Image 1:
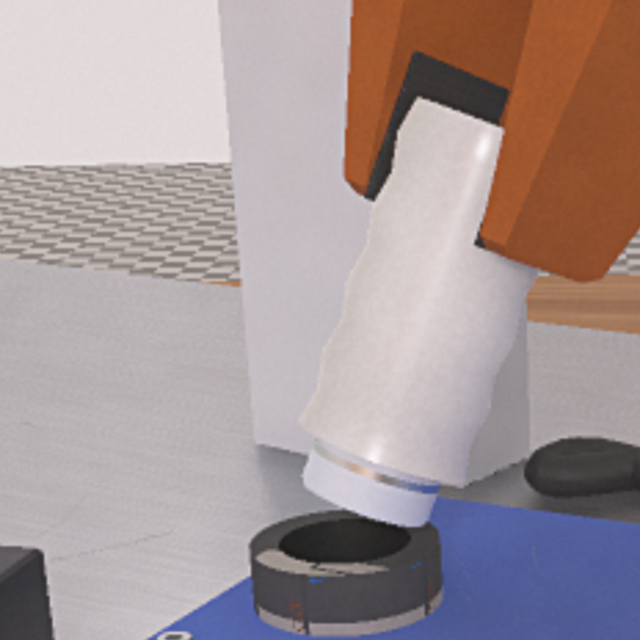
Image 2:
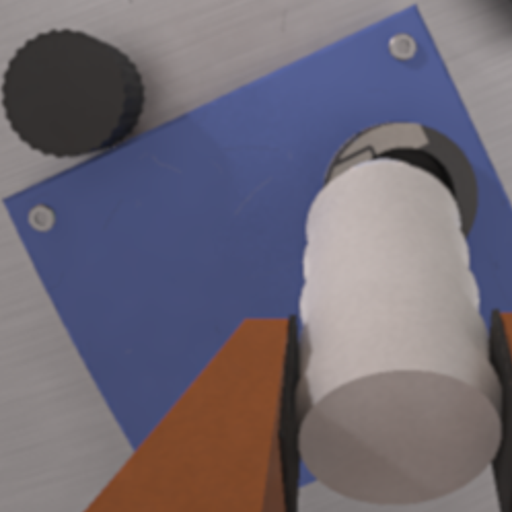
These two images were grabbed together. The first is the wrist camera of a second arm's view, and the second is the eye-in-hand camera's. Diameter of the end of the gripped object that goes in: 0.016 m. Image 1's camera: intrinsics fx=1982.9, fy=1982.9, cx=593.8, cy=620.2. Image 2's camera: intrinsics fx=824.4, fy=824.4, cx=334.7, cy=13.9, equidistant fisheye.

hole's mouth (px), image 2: (403, 199)
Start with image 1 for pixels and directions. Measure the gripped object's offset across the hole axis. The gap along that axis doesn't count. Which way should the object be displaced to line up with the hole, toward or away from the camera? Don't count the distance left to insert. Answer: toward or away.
away
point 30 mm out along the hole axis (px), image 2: (450, 226)
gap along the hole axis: 6.0 mm
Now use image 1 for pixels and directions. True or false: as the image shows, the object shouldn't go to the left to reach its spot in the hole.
False
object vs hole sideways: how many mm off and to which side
2.6 mm, right
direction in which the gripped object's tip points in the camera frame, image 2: [0.01, -0.28, 0.96]
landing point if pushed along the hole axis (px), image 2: (375, 201)
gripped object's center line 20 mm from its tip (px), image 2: (388, 285)
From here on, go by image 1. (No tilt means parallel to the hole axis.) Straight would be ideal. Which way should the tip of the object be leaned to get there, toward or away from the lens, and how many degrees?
Away from the lens, 7.6°
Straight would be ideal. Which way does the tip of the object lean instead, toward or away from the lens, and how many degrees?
Toward the lens, 7.6°
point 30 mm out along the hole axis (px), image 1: (329, 303)
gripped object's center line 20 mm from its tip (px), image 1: (418, 347)
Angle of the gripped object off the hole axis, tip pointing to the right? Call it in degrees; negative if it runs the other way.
-22.5
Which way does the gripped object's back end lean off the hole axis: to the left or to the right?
right
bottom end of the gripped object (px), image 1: (363, 503)
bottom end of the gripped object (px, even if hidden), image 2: (381, 206)
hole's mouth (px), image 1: (345, 540)
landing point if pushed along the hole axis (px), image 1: (366, 549)
